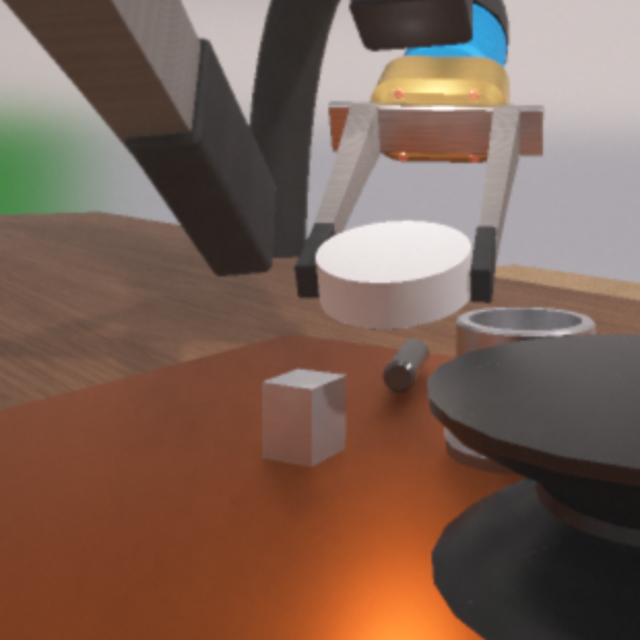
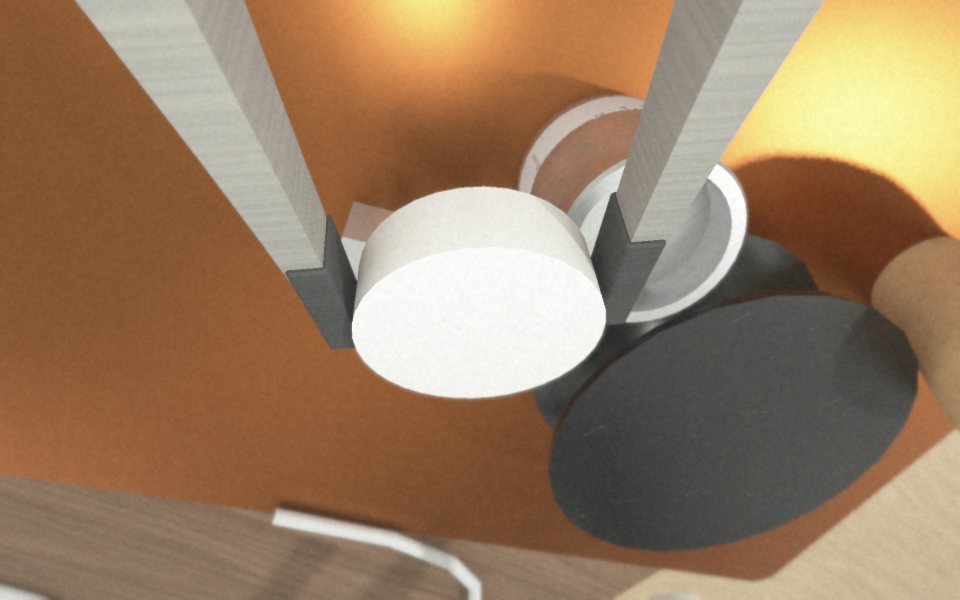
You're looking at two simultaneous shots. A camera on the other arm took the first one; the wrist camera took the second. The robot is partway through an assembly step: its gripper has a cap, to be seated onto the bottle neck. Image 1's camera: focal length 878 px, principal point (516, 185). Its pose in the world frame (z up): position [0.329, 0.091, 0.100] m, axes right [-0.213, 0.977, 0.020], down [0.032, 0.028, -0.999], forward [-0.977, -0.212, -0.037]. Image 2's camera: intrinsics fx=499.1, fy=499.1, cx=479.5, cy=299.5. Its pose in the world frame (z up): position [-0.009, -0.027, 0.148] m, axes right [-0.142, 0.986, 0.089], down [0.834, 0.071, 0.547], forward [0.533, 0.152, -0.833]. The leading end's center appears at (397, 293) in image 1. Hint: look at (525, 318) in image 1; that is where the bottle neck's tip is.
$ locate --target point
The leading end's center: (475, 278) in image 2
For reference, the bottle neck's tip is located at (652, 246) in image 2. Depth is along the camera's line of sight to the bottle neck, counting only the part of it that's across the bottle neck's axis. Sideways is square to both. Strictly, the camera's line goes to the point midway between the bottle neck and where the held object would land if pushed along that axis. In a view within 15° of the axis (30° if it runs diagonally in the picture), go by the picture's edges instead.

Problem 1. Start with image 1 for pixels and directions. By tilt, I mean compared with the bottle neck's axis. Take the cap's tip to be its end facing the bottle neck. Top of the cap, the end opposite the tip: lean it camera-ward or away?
Away
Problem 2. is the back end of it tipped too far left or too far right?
left
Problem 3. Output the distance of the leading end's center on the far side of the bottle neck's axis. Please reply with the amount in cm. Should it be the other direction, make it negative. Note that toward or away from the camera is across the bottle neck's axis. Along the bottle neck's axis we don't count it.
+0.36
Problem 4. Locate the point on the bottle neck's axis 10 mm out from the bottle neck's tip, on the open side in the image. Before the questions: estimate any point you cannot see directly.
(526, 289)
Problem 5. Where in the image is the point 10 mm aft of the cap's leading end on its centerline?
(395, 266)
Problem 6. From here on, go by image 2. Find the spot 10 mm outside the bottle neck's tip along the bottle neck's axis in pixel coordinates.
(669, 266)
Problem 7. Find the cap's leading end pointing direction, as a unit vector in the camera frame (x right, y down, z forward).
[-0.07, -0.77, 0.63]
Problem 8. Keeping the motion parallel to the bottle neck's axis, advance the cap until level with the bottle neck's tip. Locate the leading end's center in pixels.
(472, 261)
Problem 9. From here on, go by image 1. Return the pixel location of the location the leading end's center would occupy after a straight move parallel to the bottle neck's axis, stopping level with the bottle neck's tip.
(396, 315)
